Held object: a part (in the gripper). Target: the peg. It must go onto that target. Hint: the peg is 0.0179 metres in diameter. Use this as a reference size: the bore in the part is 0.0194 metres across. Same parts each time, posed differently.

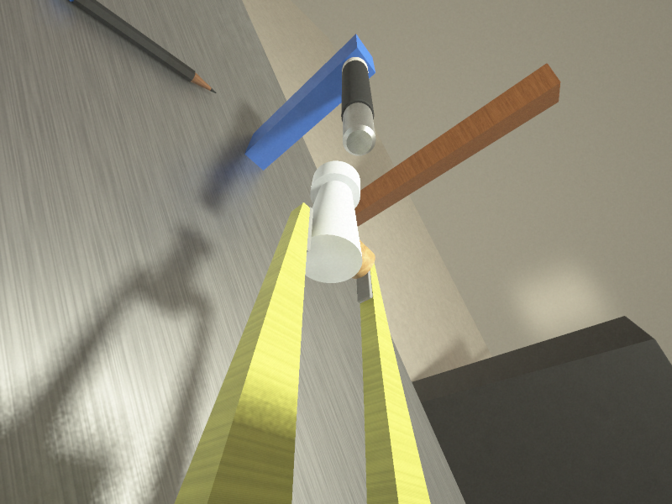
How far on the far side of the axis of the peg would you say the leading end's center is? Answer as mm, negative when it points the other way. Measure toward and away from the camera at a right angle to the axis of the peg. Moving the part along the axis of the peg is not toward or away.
9.4

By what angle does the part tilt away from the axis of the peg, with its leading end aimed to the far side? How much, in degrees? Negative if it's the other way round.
2

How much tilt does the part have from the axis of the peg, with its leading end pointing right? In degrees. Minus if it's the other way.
2

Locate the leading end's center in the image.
(336, 182)

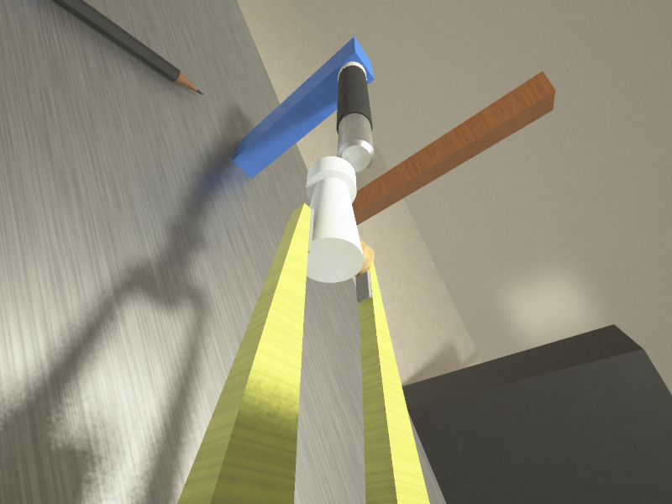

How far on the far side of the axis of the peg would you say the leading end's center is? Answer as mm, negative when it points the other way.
10.1

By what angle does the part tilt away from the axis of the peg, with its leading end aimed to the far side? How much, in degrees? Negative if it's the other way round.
-1

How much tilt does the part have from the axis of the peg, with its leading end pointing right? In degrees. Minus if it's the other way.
-1

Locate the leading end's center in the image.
(331, 177)

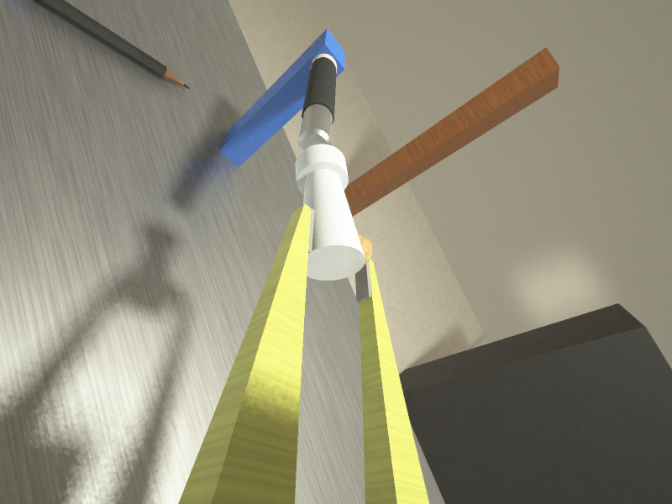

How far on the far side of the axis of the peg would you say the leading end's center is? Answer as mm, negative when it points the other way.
-4.7

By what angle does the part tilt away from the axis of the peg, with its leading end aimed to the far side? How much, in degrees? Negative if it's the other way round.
-8

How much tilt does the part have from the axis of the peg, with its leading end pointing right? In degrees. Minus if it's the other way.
-8

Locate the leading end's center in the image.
(320, 164)
